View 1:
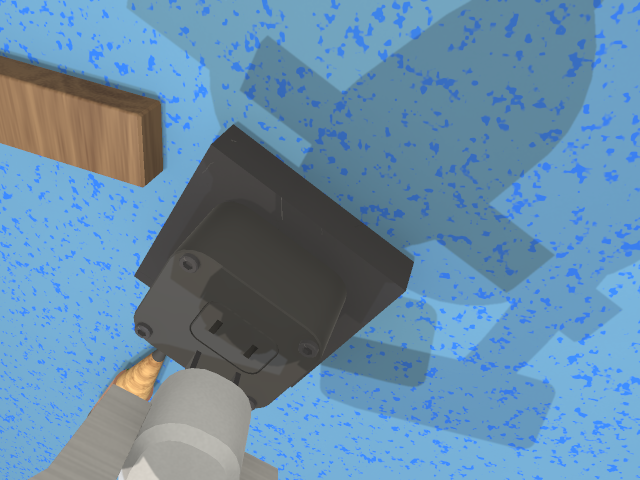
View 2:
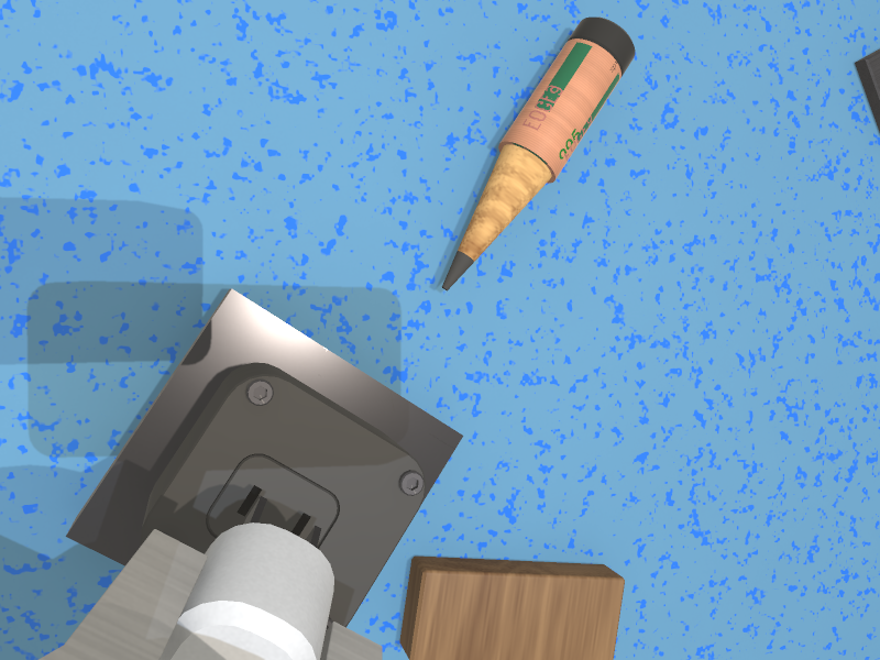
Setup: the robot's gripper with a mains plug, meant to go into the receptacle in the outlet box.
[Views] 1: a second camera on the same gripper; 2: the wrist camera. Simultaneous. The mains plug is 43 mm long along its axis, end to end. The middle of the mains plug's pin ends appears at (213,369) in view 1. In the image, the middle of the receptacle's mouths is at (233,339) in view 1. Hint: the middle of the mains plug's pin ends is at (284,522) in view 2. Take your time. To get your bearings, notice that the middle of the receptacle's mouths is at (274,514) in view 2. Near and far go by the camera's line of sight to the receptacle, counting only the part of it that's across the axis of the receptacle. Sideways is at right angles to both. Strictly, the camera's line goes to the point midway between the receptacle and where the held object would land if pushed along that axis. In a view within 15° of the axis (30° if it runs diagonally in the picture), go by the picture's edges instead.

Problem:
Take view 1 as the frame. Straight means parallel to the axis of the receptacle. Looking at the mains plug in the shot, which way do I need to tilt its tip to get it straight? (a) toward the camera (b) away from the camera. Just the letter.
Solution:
a
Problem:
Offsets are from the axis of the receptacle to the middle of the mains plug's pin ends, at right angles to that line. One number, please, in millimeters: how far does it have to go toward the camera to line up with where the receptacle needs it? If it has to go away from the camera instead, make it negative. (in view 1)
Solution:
+1.8 mm
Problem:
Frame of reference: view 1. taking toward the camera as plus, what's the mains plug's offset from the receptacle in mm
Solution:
-1.8 mm
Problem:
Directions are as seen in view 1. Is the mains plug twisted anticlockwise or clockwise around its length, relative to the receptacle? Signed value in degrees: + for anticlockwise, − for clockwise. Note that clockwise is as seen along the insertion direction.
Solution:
3
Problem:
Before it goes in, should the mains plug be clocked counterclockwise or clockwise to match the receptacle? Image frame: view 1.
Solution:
clockwise
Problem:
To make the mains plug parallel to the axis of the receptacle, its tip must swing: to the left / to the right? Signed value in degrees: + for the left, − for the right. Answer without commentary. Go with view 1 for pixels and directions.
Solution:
-8
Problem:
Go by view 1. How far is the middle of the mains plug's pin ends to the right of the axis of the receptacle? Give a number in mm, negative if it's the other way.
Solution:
-0.2
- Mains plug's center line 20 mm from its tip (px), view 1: (199,414)
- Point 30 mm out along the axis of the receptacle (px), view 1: (183,421)
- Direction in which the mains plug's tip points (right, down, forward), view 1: [0.00, -0.33, 0.94]
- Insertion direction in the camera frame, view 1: [0.30, -0.55, 0.78]
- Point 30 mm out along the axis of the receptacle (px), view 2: (289,561)
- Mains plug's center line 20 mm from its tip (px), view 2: (262,585)
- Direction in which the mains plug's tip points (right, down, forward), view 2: [0.00, -0.33, 0.94]
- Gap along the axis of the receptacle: 11.1 mm
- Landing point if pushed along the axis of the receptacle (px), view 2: (279,507)
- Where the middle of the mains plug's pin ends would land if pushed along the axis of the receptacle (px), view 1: (230,342)
